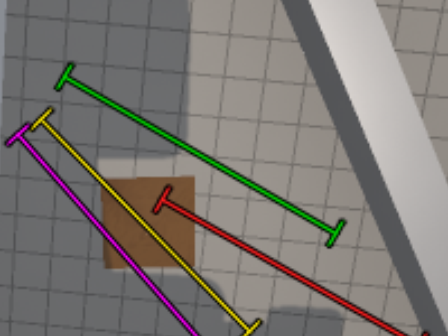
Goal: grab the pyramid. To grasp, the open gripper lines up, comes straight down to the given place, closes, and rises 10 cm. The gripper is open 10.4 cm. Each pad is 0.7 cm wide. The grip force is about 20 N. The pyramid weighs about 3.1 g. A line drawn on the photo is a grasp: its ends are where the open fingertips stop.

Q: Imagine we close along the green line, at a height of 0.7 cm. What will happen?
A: The fingers miss it, and close on air.
